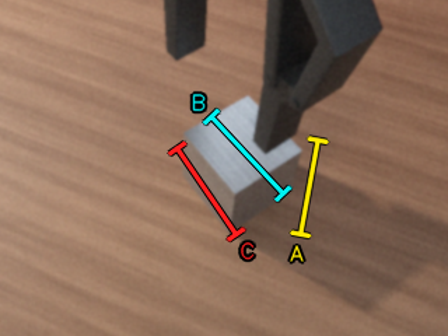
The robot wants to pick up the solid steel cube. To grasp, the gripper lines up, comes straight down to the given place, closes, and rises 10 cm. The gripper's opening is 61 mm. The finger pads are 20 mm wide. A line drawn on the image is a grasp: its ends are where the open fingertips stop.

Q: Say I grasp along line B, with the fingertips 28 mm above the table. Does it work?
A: Yes
